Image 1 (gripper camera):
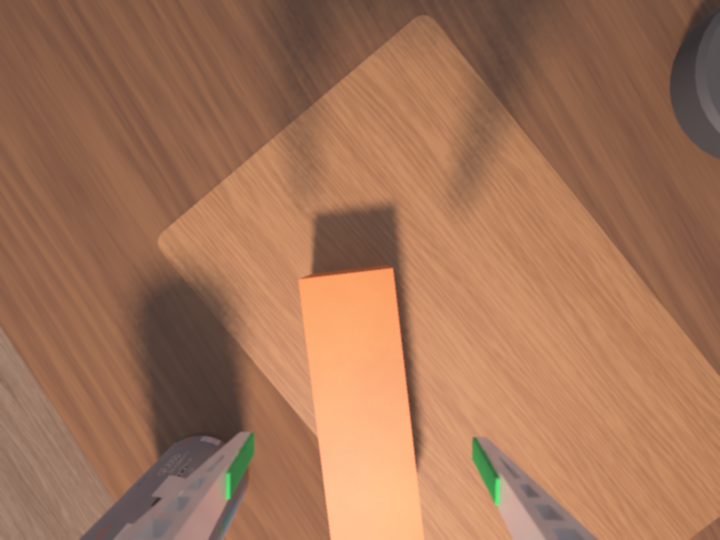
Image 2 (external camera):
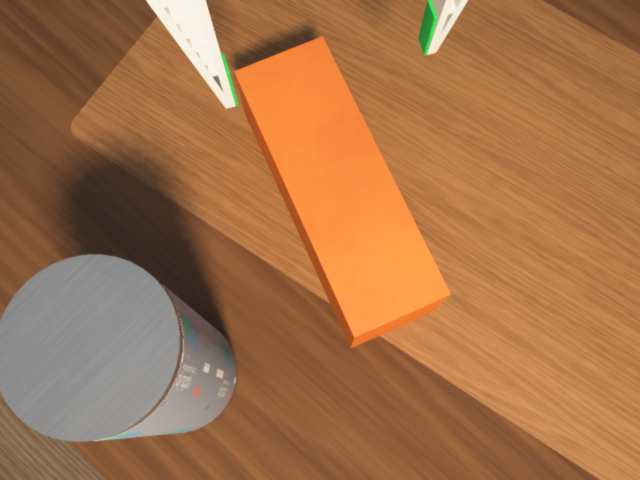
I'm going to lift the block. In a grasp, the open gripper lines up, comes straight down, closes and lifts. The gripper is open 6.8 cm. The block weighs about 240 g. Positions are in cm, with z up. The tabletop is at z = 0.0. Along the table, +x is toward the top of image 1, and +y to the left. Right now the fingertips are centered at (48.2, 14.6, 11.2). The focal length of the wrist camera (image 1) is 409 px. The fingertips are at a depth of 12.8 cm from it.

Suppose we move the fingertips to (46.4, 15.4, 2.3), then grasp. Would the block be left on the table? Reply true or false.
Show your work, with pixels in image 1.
Open fingertips: (285, 399) and (413, 401)
Their height above the table: 2.3 cm
Way in: clear.
The fingers overlap it by 2.2 cm from their tips.
Width at the pads: 4.5 cm
Once gripped, the pads press on it about 5° from head-on.
Weight: about 240 g
Center of mass: (362, 395), 0.2 cm horizontally from the middle of where it's gripped
The pads can hold that.
Answer: false

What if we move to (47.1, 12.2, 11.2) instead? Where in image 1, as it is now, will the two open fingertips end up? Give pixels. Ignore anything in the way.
(330, 479) and (547, 484)
